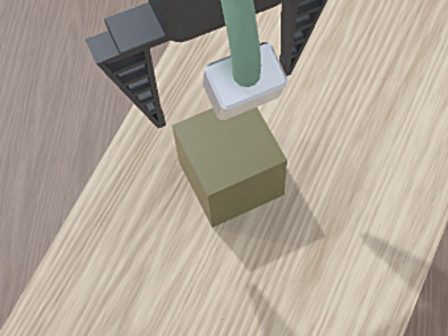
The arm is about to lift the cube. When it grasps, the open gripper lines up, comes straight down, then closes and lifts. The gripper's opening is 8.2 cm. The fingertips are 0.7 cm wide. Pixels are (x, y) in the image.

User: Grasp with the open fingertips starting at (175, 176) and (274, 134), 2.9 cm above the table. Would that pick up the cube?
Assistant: Yes.
